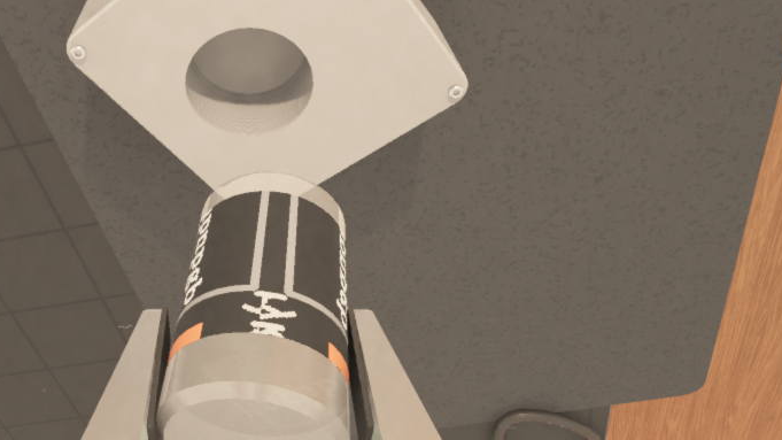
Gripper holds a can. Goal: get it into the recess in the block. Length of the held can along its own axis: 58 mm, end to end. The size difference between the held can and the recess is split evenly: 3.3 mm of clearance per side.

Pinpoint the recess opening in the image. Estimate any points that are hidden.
[249, 85]
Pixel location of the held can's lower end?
[273, 220]
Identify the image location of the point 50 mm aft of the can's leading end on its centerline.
[254, 404]
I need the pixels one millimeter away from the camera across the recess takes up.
2.5
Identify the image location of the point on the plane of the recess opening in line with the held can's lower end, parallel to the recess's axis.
[266, 91]
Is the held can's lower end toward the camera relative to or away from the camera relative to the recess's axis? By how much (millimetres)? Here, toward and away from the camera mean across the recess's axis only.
away, 2.7 mm
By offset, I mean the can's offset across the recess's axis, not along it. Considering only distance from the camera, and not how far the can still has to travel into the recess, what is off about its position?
It is too far from the camera
